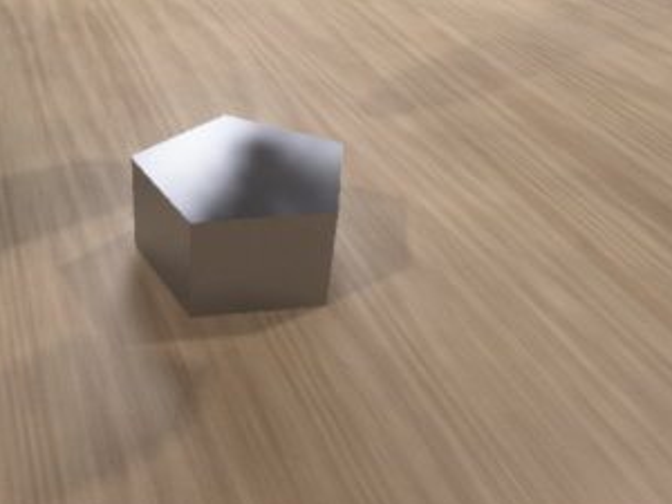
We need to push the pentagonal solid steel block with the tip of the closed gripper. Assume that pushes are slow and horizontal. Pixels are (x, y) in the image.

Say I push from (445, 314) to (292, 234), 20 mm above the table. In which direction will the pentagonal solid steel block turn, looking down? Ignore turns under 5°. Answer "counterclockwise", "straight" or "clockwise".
straight
